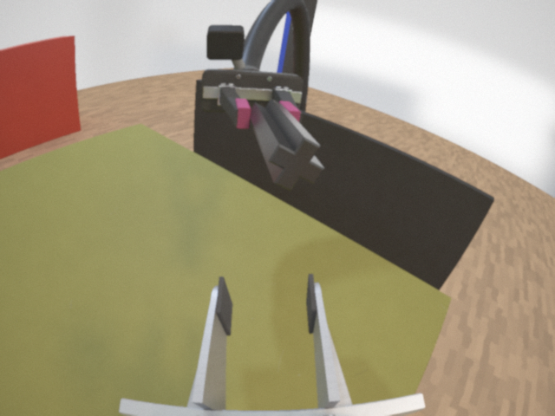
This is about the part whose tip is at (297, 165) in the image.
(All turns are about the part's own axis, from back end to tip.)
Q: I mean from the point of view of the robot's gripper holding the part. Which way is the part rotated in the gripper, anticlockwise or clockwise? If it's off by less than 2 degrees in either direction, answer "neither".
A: anticlockwise
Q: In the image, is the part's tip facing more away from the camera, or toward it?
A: toward
